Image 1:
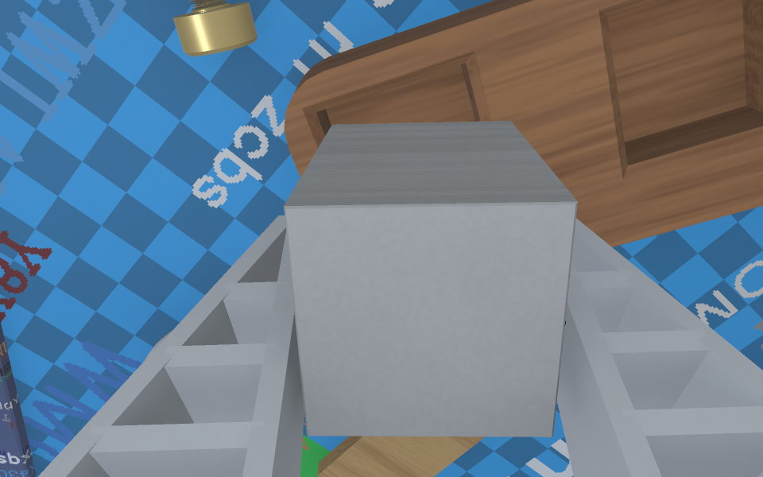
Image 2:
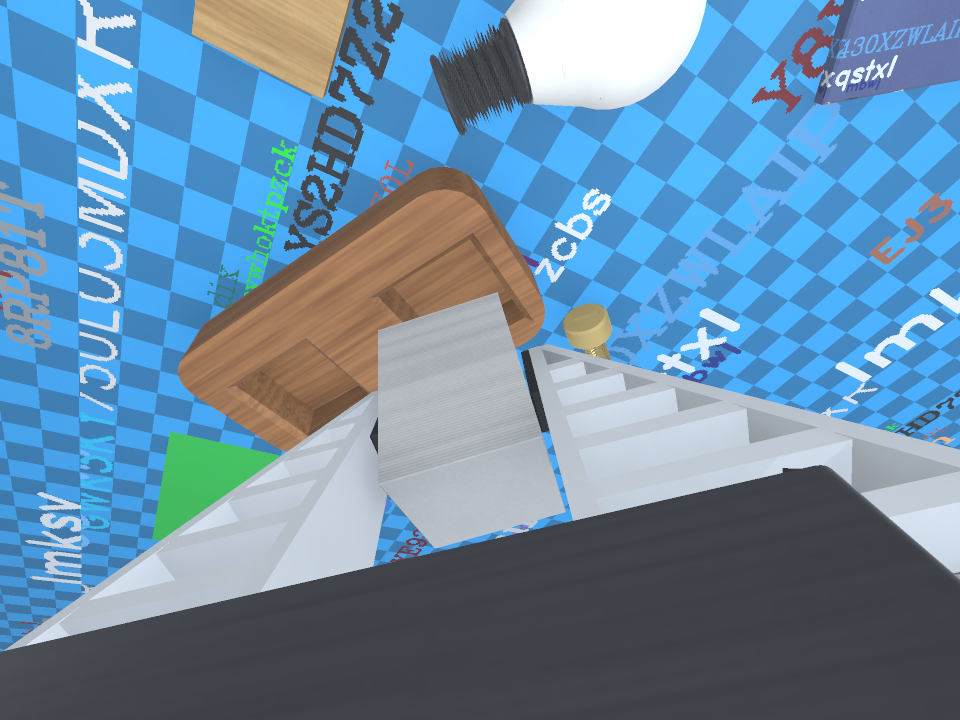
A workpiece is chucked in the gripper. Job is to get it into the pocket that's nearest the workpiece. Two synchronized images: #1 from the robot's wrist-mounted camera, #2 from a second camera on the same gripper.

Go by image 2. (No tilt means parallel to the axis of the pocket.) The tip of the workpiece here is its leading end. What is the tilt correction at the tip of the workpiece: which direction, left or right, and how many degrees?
Right, 4°
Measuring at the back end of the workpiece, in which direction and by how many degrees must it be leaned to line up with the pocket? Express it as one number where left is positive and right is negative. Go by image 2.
+4°
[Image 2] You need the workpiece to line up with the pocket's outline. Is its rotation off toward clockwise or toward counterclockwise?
It's off toward clockwise.
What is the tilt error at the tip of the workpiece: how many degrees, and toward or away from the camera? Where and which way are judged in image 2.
4° toward the camera
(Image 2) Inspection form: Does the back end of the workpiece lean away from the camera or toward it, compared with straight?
The back end leans 4° away from the camera.
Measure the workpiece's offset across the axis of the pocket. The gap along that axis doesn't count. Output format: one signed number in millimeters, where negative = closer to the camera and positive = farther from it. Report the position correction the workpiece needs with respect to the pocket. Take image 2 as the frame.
1
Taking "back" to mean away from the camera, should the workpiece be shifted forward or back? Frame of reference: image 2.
back
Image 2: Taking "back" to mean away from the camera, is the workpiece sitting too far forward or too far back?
too far forward
